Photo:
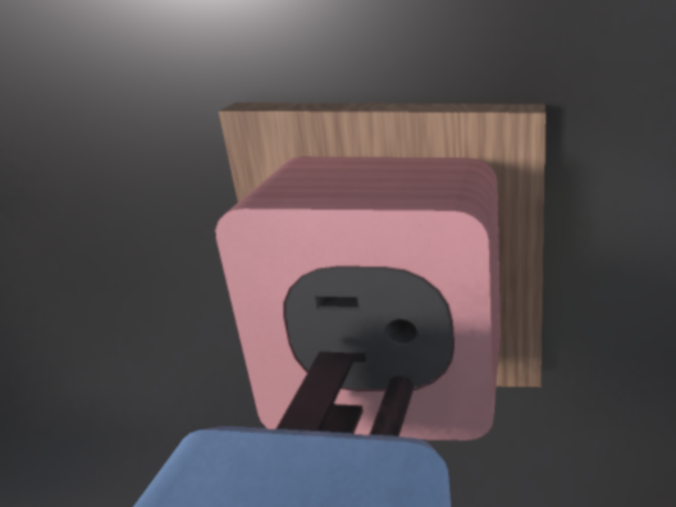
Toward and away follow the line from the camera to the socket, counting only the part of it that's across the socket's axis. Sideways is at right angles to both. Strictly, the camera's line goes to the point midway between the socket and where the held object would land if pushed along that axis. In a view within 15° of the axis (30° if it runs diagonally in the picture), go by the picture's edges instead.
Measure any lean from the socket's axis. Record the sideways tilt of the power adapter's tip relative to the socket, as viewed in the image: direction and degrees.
Right, 2°
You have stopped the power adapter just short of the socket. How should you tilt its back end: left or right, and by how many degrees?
Right, 2°
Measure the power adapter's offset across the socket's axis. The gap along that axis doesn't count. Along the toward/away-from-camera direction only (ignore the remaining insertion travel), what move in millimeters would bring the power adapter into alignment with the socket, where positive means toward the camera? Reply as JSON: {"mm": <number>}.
{"mm": 7.2}
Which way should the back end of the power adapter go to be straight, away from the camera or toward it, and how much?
Toward the camera, 3 degrees.
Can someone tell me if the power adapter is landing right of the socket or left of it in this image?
It's landing right of it.
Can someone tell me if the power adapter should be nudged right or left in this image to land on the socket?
It should be nudged left.
